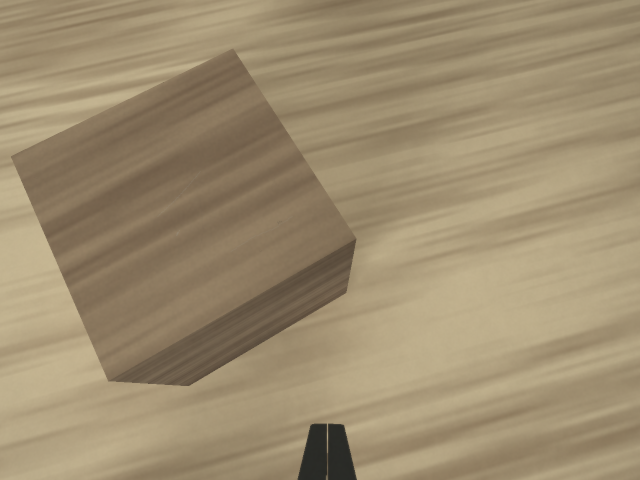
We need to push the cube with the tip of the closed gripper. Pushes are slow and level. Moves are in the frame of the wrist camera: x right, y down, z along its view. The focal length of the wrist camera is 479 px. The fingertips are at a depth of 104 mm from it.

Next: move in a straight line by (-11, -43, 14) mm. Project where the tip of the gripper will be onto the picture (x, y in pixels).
(282, 235)

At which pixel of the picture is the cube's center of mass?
(208, 236)

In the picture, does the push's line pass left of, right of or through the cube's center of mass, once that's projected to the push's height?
Right of it

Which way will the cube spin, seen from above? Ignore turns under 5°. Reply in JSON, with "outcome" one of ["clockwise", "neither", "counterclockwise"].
{"outcome": "counterclockwise"}

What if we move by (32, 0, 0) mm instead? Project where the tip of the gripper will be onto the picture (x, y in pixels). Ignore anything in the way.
(472, 431)

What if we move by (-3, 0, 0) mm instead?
(311, 430)

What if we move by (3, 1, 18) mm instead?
(337, 407)
